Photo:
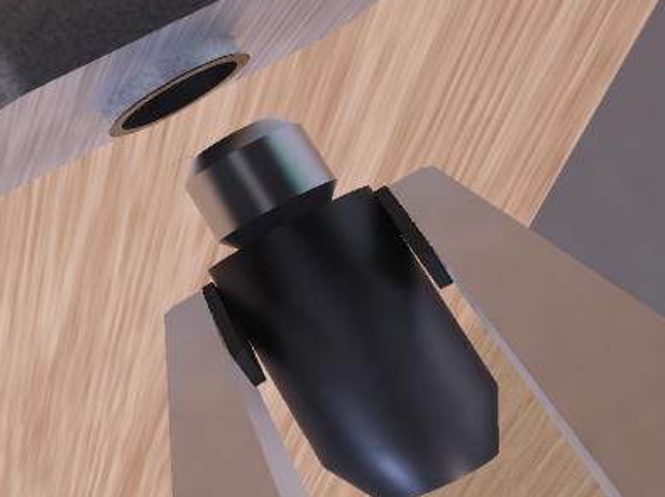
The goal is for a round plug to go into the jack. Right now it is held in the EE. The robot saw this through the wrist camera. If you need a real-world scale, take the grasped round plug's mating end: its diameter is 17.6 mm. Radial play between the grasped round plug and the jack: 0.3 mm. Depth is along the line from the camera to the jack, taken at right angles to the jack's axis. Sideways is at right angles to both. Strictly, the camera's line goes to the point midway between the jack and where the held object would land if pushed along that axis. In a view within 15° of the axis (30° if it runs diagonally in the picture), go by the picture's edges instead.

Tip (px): (232, 140)
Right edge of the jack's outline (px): (237, 63)
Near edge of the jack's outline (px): (171, 85)
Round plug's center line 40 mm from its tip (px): (396, 407)
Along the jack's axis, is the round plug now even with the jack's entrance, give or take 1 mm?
No
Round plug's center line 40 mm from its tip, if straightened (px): (396, 407)
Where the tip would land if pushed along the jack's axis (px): (196, 82)
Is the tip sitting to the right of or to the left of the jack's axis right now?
Right
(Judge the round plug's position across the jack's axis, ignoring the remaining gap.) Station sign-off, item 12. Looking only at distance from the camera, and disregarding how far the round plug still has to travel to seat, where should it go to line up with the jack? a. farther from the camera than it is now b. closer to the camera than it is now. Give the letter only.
a
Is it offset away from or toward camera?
Toward
